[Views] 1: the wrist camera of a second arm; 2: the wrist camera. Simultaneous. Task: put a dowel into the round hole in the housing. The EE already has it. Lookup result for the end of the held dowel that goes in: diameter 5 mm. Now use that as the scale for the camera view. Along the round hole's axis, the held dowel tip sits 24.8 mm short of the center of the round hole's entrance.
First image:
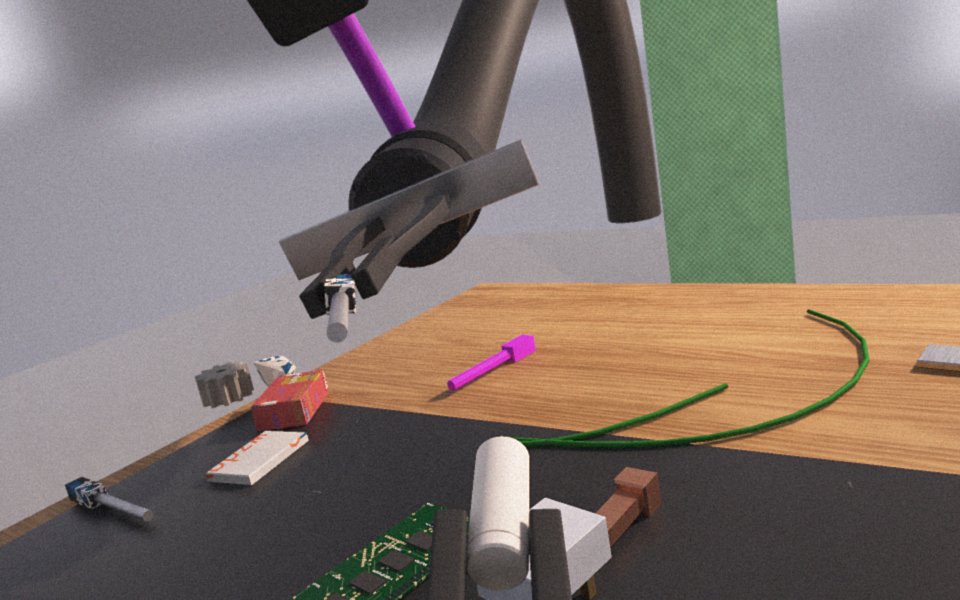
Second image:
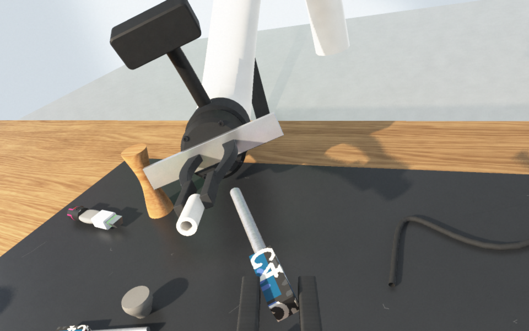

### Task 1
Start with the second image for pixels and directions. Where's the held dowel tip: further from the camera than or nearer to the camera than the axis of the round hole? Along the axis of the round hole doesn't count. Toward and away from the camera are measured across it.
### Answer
nearer
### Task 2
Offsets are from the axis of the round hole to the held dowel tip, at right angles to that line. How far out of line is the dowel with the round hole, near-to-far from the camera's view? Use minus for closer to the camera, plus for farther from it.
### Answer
-40.8 mm
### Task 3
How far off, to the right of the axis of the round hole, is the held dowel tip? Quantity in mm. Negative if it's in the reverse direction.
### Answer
+17.8
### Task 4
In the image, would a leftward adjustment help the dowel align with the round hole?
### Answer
Yes
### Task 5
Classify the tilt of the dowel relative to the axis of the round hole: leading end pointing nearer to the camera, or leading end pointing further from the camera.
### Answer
nearer
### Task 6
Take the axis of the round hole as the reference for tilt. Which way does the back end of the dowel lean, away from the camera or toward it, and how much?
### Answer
Away from the camera, 2 degrees.
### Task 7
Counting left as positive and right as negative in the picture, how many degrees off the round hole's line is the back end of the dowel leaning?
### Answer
-20°
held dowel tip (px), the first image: (336, 332)
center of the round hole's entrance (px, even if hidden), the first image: (502, 458)
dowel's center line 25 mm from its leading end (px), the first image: (338, 313)
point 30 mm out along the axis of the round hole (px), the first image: (506, 385)
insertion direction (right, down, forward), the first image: [-0.06, 0.43, -0.90]
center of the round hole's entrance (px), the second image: (186, 226)
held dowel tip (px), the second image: (235, 192)
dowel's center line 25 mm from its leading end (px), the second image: (248, 222)
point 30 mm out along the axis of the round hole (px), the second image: (174, 256)
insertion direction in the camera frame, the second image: [0.03, -0.35, 0.94]
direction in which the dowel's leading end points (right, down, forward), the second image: [-0.29, -0.47, 0.83]
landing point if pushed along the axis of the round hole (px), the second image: (239, 173)
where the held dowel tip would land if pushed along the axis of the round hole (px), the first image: (310, 387)
